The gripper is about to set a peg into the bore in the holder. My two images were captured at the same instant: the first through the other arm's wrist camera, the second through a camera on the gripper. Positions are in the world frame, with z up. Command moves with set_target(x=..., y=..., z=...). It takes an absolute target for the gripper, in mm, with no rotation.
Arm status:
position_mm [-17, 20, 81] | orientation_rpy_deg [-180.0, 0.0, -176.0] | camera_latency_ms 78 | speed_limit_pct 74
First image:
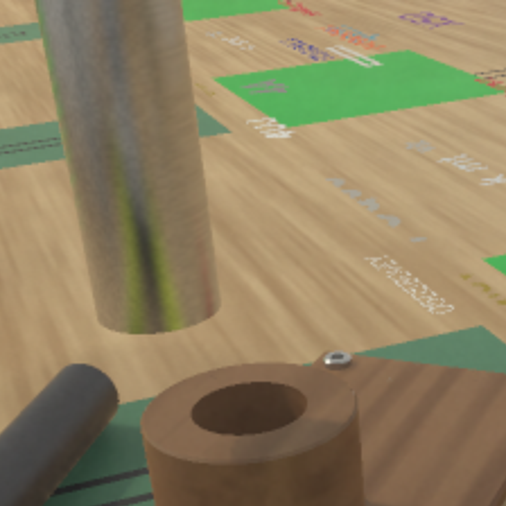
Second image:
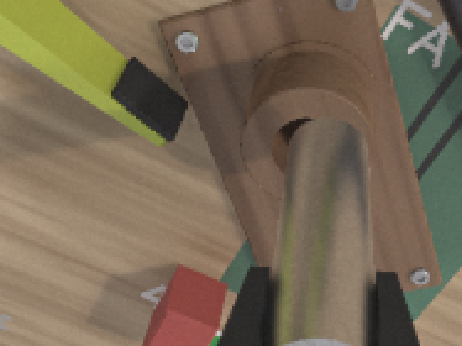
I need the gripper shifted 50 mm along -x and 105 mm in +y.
set_target(x=-67, y=125, z=81)
